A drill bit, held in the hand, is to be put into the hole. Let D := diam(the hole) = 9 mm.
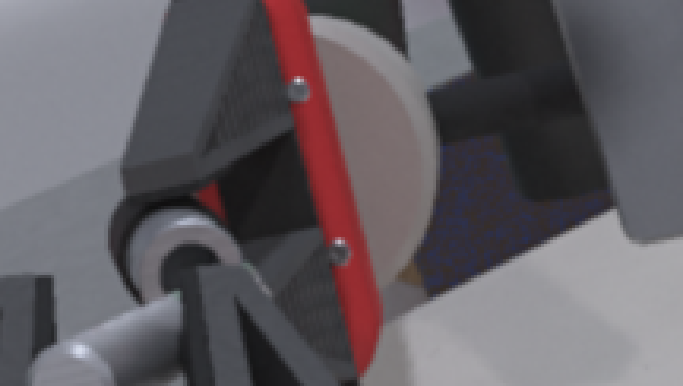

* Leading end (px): (251, 291)
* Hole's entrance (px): (192, 275)
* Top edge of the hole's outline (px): (191, 241)
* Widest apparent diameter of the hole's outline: 67 px
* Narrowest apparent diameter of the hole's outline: 65 px
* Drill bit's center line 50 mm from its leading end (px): (160, 341)
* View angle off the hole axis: 8.7 degrees
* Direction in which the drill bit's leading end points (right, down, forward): [0.27, 0.13, 0.95]
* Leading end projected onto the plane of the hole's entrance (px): (230, 271)
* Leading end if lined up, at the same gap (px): (209, 295)
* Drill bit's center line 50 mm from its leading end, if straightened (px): (324, 359)

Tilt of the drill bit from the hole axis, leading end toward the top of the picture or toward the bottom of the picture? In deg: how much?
Down, 1.5 degrees

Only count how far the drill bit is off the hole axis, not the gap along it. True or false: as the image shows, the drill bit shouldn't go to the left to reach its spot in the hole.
False

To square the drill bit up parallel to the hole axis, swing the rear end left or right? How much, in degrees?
Right, 17.6 degrees

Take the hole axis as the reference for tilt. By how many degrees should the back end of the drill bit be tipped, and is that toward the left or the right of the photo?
17.6°, toward the right.

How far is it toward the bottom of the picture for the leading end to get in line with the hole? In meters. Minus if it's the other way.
+0.0005

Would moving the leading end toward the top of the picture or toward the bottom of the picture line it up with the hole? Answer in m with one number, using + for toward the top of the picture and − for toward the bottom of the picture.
-0.0005
